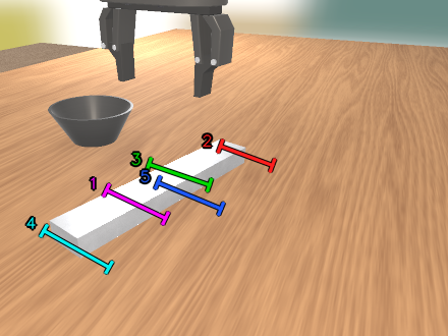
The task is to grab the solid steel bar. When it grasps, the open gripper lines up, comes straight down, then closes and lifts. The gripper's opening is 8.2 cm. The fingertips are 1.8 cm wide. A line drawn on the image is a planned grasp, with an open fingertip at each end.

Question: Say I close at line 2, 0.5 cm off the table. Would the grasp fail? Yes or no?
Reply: Yes
